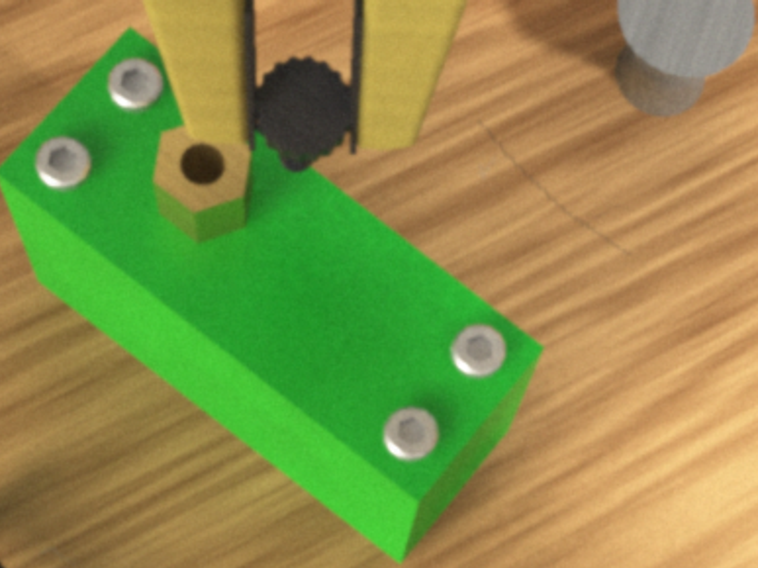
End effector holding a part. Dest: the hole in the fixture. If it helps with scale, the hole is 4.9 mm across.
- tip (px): (296, 154)
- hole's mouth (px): (202, 164)
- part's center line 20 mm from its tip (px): (303, 112)
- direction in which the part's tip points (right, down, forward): [-0.14, -0.03, 0.99]
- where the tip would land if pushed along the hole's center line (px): (296, 164)
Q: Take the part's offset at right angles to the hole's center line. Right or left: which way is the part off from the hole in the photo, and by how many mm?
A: Right, 10.2 mm
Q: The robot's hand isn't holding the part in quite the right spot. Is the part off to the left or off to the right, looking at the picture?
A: It's off to the right.
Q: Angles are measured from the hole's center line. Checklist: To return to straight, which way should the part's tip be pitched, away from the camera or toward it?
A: The tip should be pitched 13° toward the camera.
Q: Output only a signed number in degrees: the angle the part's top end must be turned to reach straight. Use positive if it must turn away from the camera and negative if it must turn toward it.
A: 13
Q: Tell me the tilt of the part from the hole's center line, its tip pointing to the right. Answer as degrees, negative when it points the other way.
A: -1
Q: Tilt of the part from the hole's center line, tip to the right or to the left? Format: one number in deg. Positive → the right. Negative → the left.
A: -1
